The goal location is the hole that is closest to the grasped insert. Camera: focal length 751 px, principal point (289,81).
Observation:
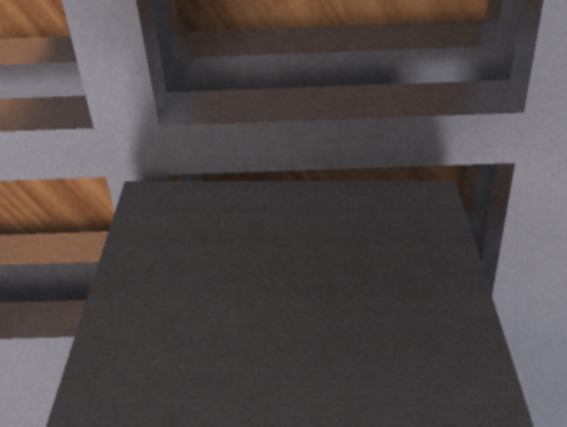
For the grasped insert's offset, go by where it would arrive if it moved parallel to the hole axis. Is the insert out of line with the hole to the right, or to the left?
left
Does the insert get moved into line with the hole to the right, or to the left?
right
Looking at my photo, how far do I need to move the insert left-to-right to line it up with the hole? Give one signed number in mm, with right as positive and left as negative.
+7.2 mm
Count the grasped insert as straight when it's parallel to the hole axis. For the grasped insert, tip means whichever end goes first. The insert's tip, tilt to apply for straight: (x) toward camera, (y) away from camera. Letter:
x
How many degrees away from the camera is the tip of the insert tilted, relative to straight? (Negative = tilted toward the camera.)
6.7°
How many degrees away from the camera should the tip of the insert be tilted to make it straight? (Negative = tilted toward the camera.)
-6.7°
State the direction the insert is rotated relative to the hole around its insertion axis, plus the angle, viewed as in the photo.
clockwise, 2.5°
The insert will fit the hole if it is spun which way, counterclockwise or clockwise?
counterclockwise
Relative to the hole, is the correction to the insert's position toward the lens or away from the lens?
Away from the lens
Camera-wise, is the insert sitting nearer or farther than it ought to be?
nearer
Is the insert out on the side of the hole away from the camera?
No
